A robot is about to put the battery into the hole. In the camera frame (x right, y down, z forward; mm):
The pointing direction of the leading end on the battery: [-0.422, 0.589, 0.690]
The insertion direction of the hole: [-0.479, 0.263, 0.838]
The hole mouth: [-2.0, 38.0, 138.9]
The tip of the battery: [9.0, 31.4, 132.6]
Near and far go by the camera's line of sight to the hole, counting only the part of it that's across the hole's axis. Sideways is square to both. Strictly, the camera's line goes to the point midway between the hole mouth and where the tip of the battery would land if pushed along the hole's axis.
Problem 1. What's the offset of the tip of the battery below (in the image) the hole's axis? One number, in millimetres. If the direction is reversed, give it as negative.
-4
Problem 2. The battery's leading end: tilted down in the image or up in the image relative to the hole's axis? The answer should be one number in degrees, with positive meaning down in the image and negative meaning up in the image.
+21
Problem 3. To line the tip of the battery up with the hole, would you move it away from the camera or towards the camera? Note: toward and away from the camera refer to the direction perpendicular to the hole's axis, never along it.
towards
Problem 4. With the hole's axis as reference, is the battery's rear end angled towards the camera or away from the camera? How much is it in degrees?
1 degree away
